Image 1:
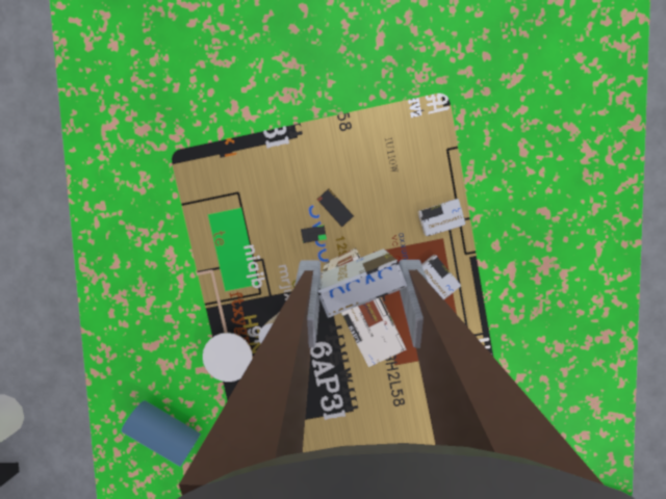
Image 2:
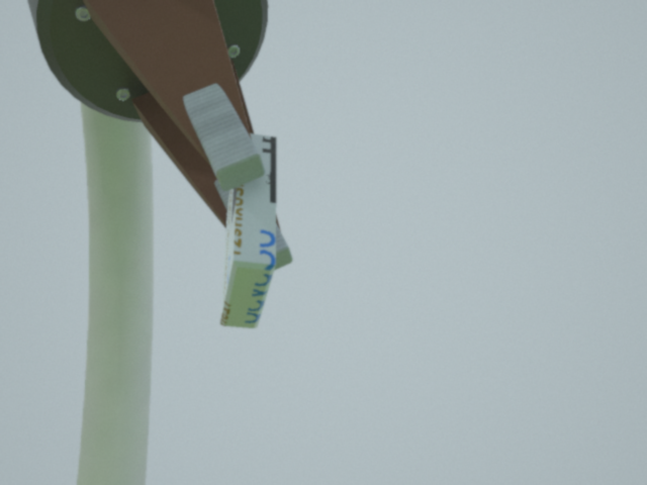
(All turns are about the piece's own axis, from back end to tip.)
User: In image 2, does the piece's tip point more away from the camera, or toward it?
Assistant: toward

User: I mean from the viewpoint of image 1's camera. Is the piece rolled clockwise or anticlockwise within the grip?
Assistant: anticlockwise

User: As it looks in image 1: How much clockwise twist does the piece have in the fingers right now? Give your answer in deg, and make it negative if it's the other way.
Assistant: -21

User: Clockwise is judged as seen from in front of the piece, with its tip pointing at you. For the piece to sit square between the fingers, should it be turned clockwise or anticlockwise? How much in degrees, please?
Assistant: 21° anticlockwise
